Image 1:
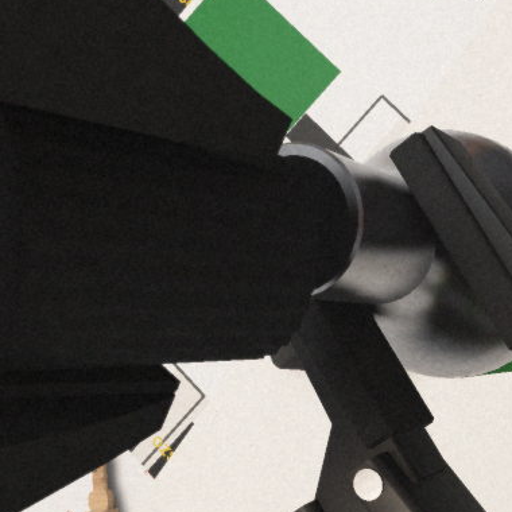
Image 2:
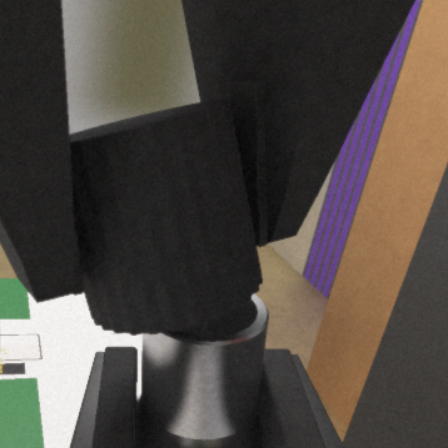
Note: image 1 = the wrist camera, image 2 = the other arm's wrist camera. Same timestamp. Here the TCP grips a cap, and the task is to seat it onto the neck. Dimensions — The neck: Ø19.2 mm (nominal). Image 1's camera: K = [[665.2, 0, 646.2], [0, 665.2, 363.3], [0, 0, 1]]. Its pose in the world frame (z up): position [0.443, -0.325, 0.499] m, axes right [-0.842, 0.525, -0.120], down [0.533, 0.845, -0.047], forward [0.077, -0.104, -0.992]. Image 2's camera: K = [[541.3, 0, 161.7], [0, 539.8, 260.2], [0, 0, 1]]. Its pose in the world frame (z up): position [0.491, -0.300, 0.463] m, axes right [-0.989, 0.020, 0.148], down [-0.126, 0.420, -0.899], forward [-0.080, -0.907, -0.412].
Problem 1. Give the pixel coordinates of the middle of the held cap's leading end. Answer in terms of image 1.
(250, 254)
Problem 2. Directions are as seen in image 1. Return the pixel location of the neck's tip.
(292, 219)
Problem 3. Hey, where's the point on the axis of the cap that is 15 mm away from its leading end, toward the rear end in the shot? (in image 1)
(99, 240)
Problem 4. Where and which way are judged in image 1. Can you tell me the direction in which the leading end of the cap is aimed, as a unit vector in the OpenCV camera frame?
[0.48, -0.06, 0.88]
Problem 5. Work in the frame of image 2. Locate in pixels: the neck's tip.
(205, 306)
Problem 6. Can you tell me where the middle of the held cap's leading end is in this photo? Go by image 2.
(175, 292)
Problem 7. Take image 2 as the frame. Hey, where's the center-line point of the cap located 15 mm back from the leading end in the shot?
(151, 193)
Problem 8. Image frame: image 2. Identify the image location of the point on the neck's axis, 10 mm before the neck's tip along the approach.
(210, 247)
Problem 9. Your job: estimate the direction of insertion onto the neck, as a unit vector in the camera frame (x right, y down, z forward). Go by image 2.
[-0.03, 0.90, 0.44]
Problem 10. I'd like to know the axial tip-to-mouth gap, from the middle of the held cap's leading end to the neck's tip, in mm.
3.8
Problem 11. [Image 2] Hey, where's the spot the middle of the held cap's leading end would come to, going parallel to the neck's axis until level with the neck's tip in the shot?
(174, 314)
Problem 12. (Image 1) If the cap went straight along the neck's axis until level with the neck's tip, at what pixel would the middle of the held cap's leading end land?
(274, 257)
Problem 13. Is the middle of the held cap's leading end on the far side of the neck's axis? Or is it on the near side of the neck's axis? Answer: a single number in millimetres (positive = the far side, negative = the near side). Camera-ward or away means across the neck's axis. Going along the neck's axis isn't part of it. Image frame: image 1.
1.8
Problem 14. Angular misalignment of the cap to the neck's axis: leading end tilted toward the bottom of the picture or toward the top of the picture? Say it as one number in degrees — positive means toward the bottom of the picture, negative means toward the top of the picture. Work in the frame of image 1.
-4.3
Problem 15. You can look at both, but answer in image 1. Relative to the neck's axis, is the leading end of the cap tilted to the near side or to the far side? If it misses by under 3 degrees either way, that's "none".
near side
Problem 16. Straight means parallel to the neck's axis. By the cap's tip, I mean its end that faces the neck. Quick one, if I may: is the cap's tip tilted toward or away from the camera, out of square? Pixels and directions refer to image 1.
Toward
